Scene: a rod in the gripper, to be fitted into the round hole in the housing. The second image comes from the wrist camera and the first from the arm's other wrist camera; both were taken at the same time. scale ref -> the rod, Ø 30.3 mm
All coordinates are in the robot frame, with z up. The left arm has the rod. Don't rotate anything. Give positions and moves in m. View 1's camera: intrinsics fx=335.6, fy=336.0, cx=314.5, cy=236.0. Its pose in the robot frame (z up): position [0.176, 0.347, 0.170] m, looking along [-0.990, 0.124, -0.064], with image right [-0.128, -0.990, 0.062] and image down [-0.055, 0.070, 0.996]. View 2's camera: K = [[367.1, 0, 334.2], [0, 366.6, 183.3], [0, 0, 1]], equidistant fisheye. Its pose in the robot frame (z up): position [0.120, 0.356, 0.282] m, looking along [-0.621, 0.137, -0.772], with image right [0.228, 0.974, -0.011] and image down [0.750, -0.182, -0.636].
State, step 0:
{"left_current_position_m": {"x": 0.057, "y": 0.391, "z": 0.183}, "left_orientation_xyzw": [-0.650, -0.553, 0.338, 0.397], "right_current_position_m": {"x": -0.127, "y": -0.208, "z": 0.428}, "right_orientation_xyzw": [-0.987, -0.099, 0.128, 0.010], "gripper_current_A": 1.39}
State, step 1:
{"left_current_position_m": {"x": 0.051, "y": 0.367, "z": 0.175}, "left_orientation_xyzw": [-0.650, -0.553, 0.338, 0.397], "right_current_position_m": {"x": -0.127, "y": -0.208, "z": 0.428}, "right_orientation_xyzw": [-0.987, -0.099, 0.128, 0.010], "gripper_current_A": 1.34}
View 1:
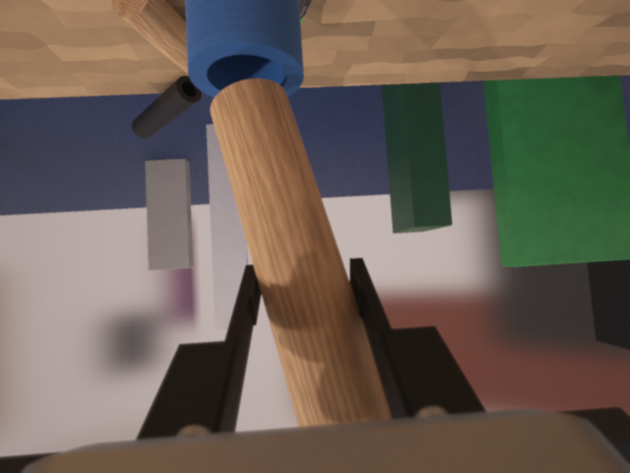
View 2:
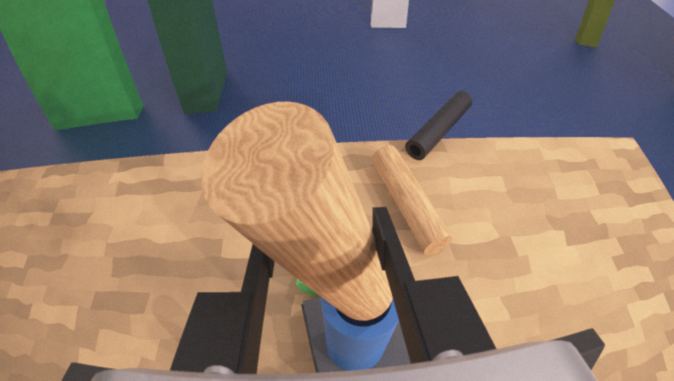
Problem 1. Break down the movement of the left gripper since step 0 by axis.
{"x": -0.006, "y": -0.024, "z": -0.008}
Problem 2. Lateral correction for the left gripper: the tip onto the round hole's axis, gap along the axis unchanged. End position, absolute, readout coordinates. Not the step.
{"x": 0.051, "y": 0.367, "z": 0.175}
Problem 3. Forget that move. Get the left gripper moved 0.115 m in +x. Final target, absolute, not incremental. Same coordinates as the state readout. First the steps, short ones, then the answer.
Now at {"x": 0.051, "y": 0.367, "z": 0.175}
Move by {"x": 0.115, "y": 0.000, "z": 0.000}
x: 0.051 + 0.115 = 0.166
y: 0.367 + 0.000 = 0.367
z: 0.175 + 0.000 = 0.175
So: {"x": 0.166, "y": 0.367, "z": 0.175}
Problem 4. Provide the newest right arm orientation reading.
[-0.987, -0.099, 0.128, 0.010]
